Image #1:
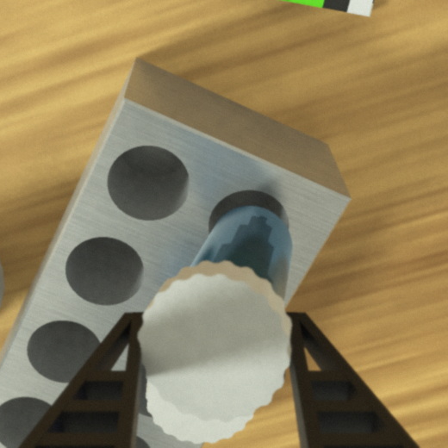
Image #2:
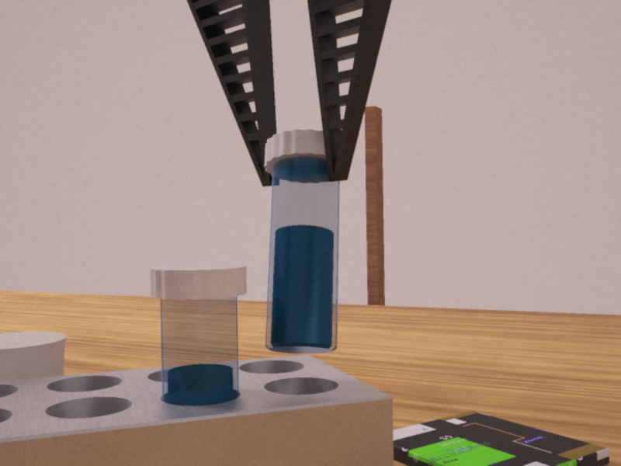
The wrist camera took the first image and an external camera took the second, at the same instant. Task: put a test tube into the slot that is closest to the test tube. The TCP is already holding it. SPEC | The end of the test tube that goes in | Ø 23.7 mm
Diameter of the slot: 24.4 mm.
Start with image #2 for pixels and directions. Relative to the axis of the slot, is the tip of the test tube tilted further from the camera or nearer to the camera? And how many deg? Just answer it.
nearer, 17 deg
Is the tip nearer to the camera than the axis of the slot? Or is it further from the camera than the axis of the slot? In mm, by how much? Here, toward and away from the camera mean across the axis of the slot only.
0.0 mm
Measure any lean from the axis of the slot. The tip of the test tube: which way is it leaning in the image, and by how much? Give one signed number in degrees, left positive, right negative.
3°
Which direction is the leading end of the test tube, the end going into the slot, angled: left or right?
left
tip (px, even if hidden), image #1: (251, 245)
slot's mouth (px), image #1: (248, 226)
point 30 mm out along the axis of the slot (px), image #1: (255, 281)
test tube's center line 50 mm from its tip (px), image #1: (227, 307)
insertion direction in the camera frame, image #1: [0.00, -0.34, 0.94]
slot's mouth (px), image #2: (301, 385)
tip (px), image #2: (301, 350)
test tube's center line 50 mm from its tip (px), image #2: (305, 205)
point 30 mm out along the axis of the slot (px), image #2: (299, 294)
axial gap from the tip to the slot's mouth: 11.6 mm
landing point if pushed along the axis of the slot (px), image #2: (301, 385)
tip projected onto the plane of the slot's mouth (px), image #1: (248, 226)
